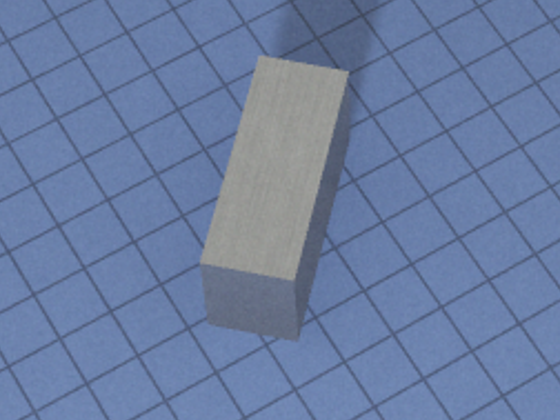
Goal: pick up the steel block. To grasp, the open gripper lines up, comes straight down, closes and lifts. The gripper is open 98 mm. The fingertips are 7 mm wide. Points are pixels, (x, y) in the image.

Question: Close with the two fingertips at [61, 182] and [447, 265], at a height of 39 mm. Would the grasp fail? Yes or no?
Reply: Yes
